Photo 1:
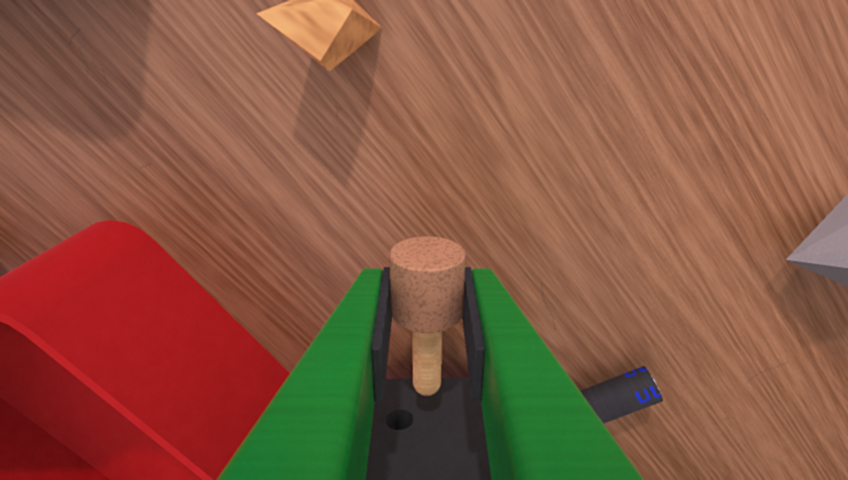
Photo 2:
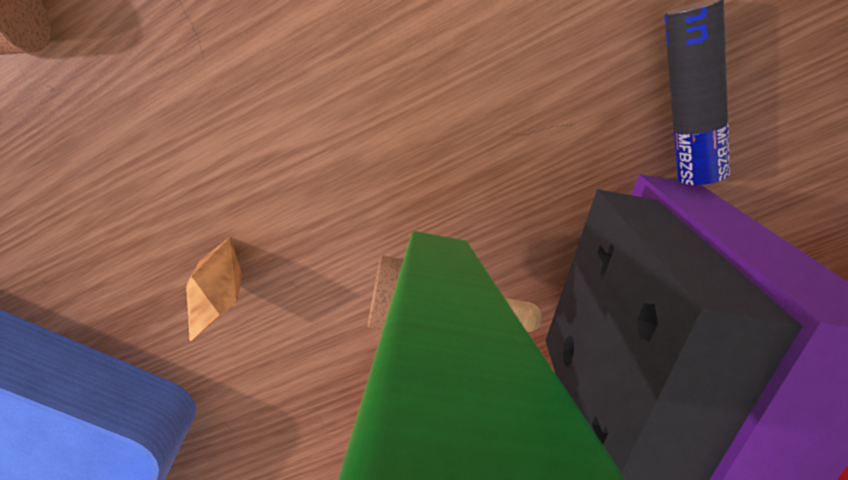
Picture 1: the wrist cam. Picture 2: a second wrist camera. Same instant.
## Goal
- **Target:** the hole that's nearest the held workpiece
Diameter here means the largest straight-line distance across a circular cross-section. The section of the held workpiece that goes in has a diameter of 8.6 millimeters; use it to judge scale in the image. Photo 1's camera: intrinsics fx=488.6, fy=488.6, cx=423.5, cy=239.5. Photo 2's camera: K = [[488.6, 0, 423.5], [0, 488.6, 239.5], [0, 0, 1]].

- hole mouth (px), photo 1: (399, 419)
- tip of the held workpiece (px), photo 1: (426, 391)
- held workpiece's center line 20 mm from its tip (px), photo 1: (427, 339)
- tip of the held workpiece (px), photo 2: (540, 319)
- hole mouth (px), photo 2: (568, 350)
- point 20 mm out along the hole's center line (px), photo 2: (502, 339)
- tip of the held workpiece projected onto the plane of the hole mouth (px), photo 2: (577, 325)
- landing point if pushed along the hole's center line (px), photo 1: (427, 418)
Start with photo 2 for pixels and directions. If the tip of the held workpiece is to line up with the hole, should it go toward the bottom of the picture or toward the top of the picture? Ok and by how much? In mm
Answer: down, 7.6 mm
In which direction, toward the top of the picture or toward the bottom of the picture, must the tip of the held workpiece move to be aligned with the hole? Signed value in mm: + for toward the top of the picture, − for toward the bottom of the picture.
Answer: -7.6
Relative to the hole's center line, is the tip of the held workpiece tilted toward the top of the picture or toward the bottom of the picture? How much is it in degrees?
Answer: 0°
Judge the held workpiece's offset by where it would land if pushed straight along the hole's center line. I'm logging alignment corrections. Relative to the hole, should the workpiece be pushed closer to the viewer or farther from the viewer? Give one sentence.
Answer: It should be pushed farther from the viewer.
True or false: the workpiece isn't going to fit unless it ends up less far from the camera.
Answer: False
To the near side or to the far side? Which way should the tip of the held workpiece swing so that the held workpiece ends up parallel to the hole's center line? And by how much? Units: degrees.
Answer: near side, 3°
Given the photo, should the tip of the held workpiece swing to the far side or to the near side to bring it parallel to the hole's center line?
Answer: near side
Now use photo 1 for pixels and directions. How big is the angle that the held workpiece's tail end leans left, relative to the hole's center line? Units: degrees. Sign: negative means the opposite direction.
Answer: -1
